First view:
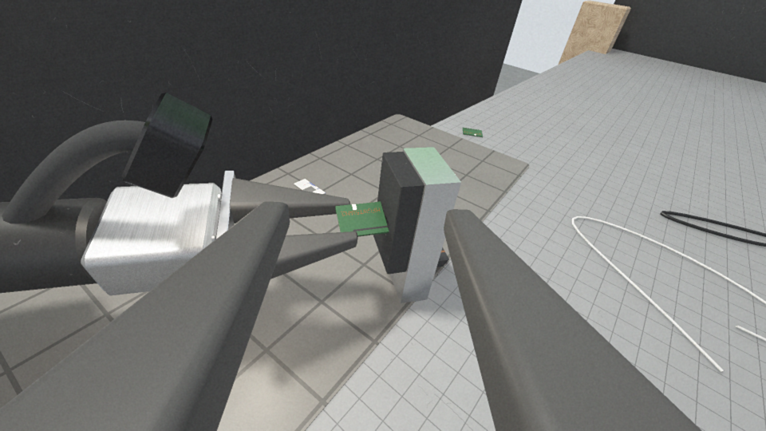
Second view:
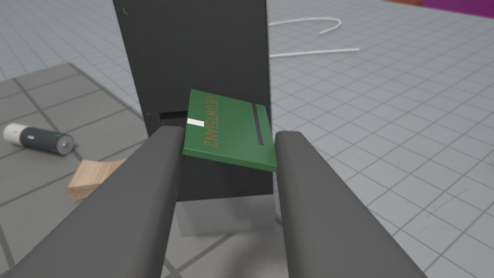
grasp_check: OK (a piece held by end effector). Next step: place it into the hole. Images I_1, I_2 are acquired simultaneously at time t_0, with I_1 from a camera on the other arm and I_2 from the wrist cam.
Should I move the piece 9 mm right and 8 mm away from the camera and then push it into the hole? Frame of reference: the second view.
No. That move goes the wrong way. Twist the piece 20.5° counterclockwise, as seen from its back end. Move the piece 9 mm left and 8 mm away from the camera. Then push it straight in.
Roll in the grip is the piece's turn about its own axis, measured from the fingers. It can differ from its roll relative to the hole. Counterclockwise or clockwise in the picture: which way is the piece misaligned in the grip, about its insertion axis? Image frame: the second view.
clockwise
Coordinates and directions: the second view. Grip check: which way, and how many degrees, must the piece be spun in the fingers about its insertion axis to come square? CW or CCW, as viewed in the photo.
CCW 13.2°
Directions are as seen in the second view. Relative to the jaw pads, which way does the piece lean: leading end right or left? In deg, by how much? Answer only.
3.3° left
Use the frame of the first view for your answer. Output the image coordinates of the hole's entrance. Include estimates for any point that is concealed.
(383, 213)
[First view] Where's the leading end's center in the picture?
(384, 216)
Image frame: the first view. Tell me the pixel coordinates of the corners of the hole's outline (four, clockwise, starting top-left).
(379, 201), (388, 222), (388, 226), (379, 204)
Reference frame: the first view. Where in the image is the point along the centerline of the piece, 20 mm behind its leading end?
(356, 220)
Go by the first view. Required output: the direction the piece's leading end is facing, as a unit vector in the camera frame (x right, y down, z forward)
[0.95, -0.11, 0.29]
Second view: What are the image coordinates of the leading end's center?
(228, 100)
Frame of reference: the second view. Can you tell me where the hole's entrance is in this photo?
(197, 114)
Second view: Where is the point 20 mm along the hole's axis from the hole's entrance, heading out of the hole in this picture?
(192, 148)
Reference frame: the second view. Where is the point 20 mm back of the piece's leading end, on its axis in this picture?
(230, 134)
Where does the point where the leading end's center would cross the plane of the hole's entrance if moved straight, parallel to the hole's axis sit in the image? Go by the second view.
(228, 95)
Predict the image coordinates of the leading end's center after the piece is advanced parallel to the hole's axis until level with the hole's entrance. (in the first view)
(388, 216)
